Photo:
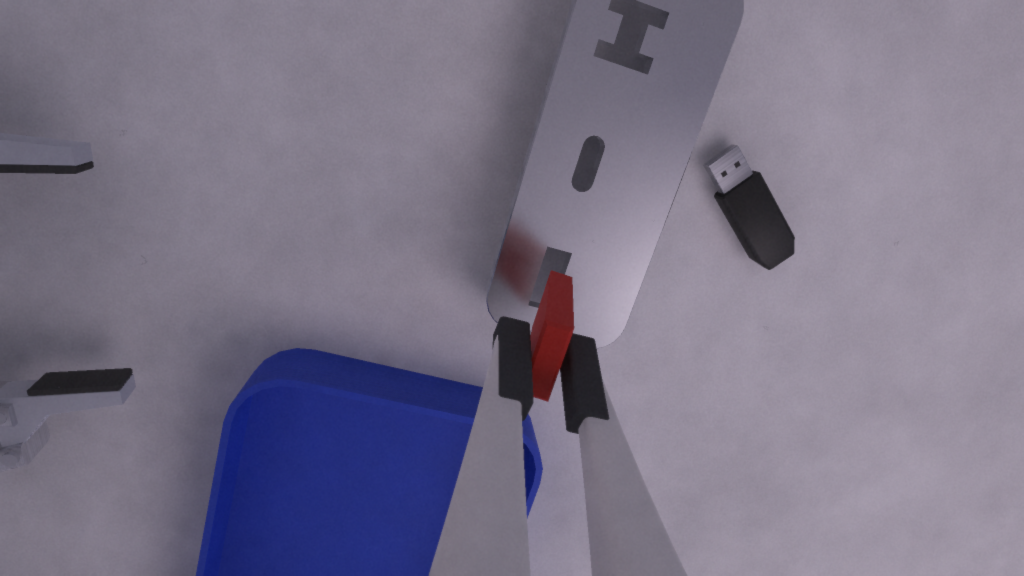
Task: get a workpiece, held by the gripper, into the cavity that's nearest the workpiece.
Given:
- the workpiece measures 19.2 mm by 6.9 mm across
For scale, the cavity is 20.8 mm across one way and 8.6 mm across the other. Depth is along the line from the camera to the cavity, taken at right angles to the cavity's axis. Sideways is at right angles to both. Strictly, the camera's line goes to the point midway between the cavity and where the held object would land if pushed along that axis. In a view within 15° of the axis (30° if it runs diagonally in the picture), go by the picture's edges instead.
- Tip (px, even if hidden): [552, 301]
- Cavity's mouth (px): [549, 279]
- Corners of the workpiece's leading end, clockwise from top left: [552, 272], [568, 278], [551, 328], [535, 323]
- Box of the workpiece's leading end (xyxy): [535, 272, 568, 328]
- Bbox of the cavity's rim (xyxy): [528, 246, 572, 311]
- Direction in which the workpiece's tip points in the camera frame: [0.10, -0.26, 0.96]
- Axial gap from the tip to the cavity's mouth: 10.3 mm
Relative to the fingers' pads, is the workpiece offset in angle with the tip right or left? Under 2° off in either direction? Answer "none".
Right
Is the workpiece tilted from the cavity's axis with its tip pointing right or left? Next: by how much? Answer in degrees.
9° right
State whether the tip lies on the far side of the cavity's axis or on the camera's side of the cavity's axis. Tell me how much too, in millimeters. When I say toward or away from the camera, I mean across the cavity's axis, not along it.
3.0 mm to the far side
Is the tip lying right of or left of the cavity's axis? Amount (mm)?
2.8 mm left
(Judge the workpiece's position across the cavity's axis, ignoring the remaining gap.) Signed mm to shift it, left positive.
-2.8 mm
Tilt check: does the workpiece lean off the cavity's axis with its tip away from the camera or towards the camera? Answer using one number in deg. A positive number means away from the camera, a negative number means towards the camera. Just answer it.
8
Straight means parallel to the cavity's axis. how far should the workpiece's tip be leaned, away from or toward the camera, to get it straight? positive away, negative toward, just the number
-8°
